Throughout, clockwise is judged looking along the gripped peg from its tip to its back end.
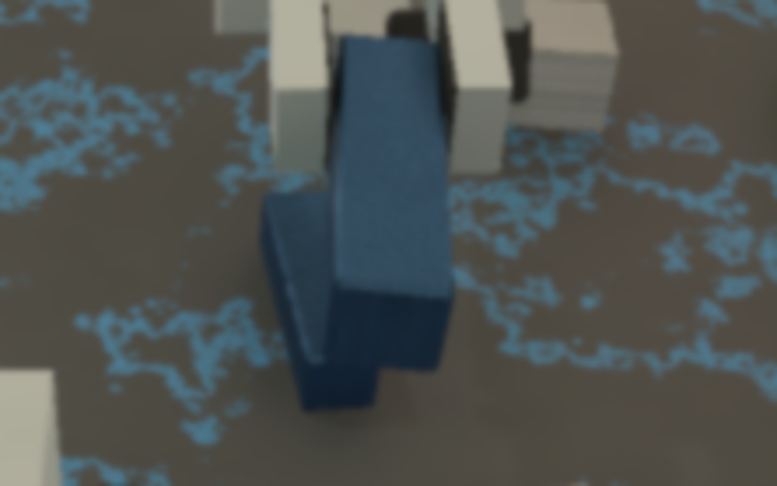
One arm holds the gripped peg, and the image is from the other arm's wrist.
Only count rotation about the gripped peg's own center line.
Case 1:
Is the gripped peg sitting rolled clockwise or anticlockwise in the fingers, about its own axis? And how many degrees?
5° clockwise
